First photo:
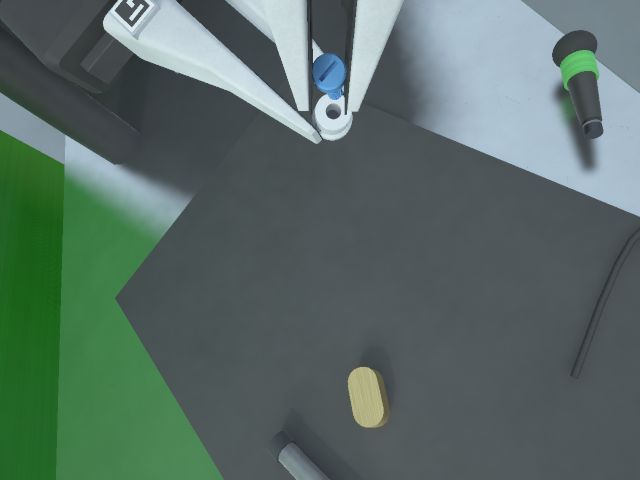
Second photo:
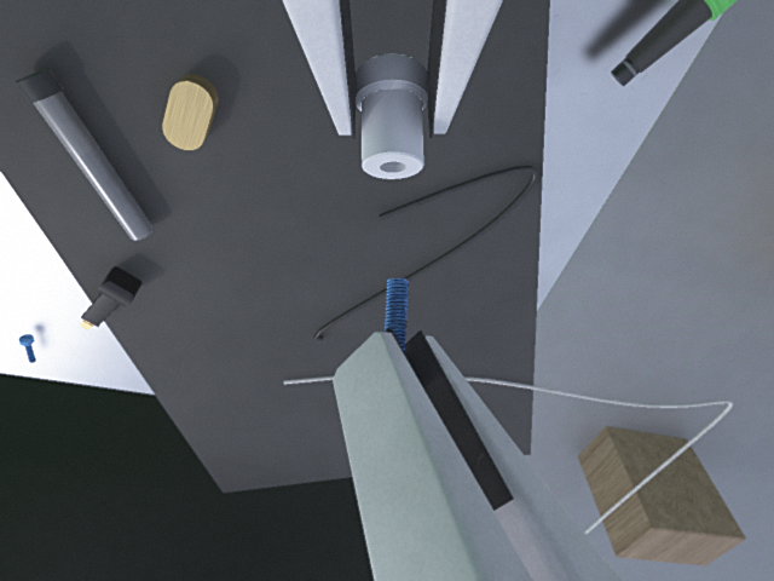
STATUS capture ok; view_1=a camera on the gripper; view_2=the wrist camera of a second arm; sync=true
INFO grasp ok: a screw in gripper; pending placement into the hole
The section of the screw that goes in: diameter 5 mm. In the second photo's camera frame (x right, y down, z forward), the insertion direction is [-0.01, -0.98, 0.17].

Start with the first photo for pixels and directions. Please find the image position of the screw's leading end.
x=334, y=92
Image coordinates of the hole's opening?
x=333, y=111
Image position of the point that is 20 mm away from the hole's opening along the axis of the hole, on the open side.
x=335, y=100
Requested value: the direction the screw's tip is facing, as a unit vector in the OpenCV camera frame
[0.11, -0.12, 0.99]
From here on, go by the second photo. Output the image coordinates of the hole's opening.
x=392, y=167
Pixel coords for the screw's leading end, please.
x=398, y=280
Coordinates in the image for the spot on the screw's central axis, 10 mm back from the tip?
x=395, y=325
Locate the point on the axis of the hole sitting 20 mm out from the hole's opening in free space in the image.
x=394, y=251
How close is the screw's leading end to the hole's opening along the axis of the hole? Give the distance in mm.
27.0 mm
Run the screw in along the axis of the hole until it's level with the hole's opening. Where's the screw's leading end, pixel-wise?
x=395, y=165
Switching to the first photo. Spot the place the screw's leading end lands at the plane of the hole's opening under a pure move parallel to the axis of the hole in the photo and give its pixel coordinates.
x=332, y=108
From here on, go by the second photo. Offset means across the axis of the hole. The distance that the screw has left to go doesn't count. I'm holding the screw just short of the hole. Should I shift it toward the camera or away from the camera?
I should shift it away from the camera.
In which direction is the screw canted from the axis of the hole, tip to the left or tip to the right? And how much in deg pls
right, 4 deg
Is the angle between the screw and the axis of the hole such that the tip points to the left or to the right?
right
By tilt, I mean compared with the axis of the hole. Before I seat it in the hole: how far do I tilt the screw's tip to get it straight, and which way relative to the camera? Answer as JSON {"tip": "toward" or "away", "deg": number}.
{"tip": "toward", "deg": 5}
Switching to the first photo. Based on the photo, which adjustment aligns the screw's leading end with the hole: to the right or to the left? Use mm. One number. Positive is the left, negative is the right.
-0.3
